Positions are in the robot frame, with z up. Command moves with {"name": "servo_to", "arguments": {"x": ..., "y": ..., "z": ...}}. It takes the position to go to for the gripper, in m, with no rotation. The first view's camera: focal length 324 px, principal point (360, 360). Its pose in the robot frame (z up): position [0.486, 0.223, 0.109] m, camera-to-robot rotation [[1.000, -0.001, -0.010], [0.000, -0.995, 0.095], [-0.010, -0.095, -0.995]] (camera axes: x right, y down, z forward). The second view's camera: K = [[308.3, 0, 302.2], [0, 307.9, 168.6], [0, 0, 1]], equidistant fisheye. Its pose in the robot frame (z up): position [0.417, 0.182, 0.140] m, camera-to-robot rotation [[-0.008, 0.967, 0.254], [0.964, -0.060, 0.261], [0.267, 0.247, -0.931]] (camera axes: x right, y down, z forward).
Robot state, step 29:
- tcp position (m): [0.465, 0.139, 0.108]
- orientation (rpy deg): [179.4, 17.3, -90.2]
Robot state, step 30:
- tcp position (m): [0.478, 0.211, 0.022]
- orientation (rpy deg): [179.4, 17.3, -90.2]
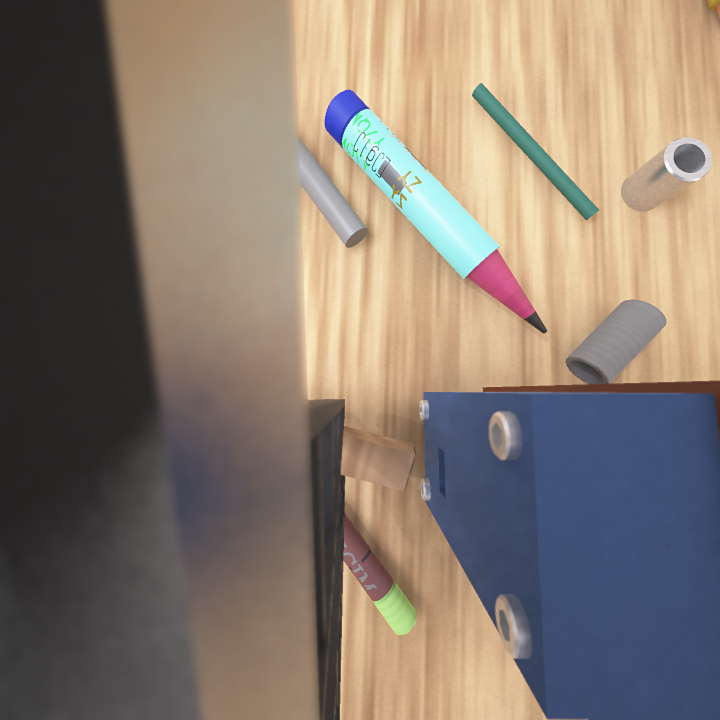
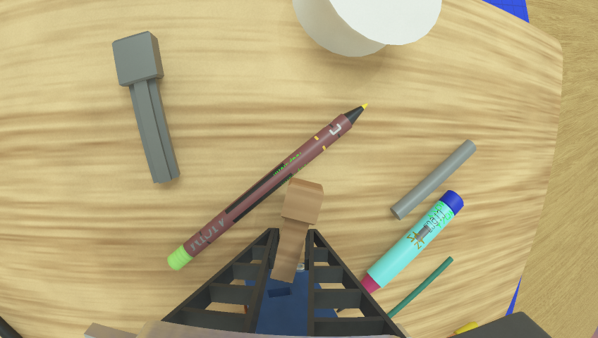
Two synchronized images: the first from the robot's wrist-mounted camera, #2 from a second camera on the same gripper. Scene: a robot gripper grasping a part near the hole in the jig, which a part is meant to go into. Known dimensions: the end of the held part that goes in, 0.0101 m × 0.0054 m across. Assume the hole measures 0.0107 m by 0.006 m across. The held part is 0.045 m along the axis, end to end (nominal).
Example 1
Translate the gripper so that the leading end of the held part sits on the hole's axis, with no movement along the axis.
{"name": "servo_to", "arguments": {"x": 0.478, "y": 0.210, "z": 0.022}}
